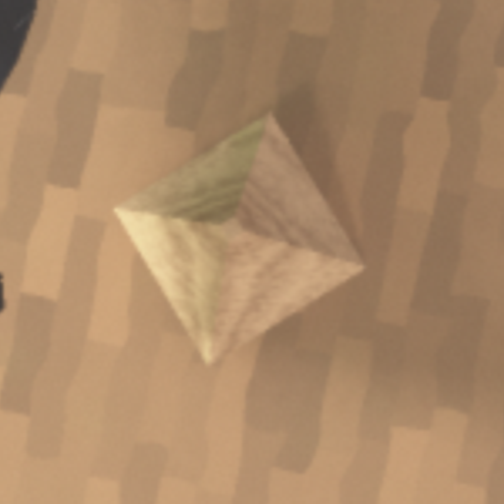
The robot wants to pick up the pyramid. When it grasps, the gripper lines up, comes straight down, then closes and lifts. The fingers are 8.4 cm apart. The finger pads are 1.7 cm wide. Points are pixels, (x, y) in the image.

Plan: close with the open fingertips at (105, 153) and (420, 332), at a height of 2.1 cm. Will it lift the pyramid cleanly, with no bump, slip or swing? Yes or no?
No
